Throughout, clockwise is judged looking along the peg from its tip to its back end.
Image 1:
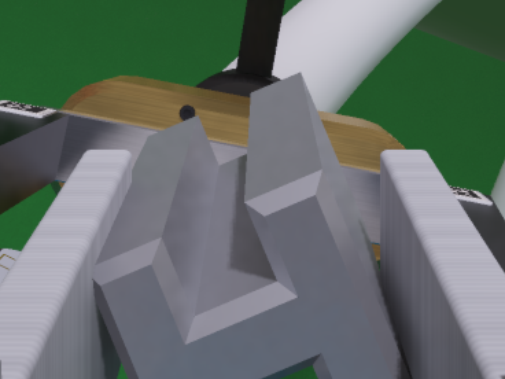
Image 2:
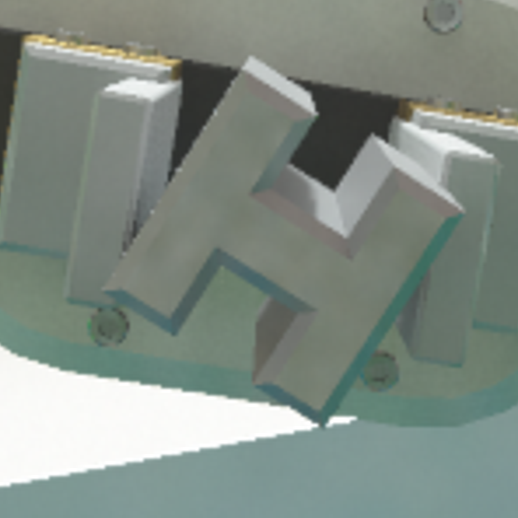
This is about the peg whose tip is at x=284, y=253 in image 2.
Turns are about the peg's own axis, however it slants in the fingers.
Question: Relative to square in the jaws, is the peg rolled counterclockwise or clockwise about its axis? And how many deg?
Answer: clockwise, 23°
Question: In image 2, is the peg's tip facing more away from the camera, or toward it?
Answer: toward
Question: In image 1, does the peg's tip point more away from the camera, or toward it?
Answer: away
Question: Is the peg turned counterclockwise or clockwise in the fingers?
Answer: clockwise
